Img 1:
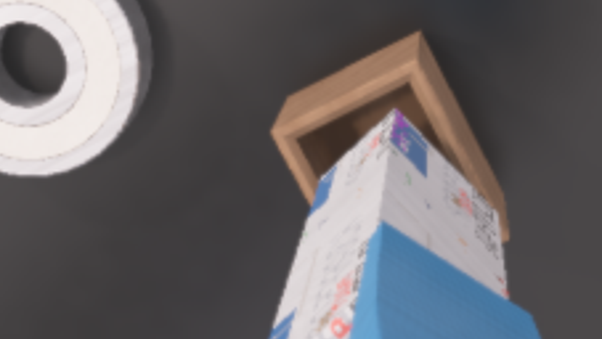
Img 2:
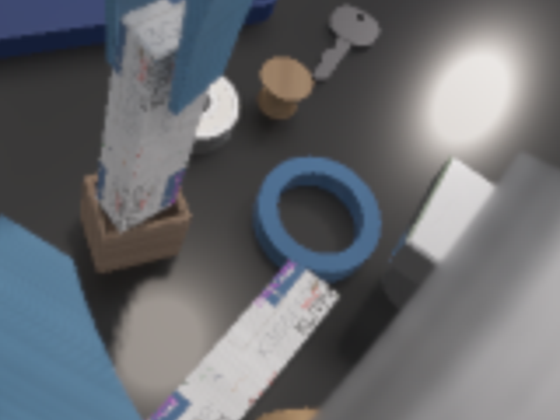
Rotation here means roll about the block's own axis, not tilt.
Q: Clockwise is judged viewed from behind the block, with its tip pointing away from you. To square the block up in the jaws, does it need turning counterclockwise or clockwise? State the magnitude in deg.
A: counterclockwise, 12 degrees

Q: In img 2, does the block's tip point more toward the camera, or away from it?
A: away

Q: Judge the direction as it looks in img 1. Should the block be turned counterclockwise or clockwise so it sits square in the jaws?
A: counterclockwise

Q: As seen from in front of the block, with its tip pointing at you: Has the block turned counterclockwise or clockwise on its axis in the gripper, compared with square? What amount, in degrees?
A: counterclockwise, 12 degrees
